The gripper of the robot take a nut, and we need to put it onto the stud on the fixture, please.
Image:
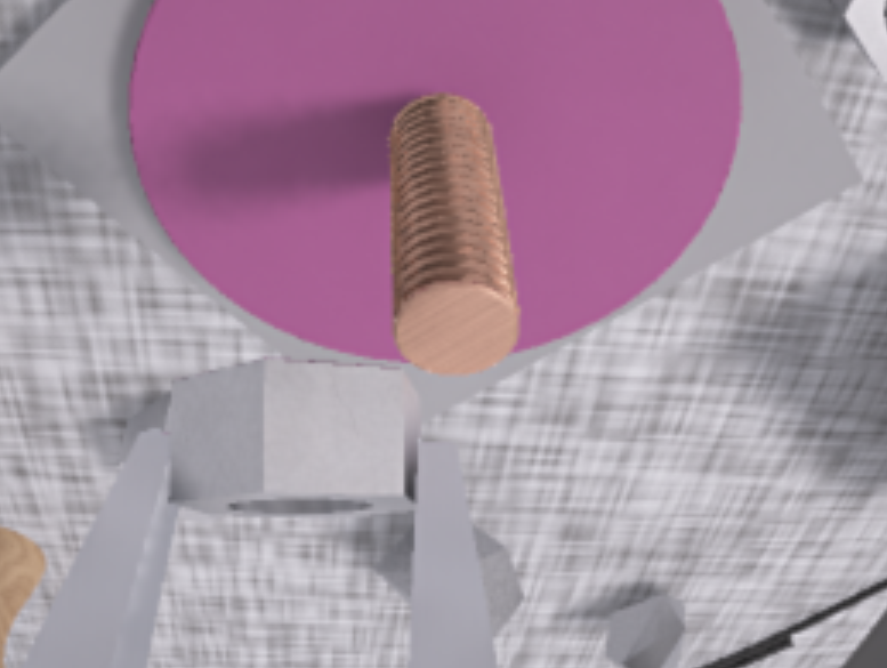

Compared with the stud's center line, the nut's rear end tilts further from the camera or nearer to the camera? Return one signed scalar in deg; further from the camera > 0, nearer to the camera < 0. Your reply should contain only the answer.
31.9
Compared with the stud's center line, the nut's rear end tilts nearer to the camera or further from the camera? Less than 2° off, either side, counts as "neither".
further
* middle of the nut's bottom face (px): [299, 387]
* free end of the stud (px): [456, 333]
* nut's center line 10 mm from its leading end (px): [299, 474]
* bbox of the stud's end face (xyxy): [396, 287, 516, 375]
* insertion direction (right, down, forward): [0.00, -0.72, 0.69]
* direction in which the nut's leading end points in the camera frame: [-0.02, -0.98, 0.20]
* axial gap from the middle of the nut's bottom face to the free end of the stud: 9.9 mm
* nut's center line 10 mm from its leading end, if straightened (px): [294, 454]
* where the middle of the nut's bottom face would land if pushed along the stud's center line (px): [304, 328]
